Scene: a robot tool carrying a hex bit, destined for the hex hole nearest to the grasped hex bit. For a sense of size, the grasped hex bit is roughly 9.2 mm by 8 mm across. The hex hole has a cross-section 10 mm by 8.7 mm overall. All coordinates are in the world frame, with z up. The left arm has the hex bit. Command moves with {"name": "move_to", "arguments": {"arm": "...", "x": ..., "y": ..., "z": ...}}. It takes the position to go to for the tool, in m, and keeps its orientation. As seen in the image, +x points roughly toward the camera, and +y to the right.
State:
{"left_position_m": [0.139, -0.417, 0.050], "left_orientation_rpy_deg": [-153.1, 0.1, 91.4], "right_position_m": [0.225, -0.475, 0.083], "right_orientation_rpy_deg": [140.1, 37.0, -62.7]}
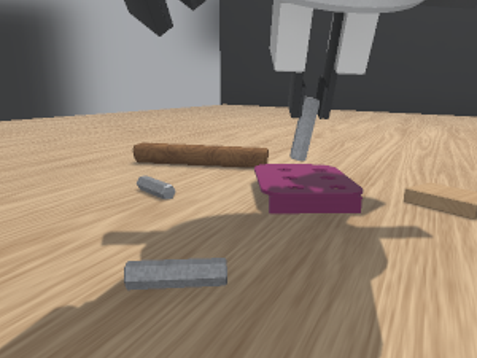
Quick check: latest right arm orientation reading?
[140.1, 37.0, -62.7]

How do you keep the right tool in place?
{"name": "move_to", "arguments": {"arm": "right", "x": 0.225, "y": -0.475, "z": 0.083}}
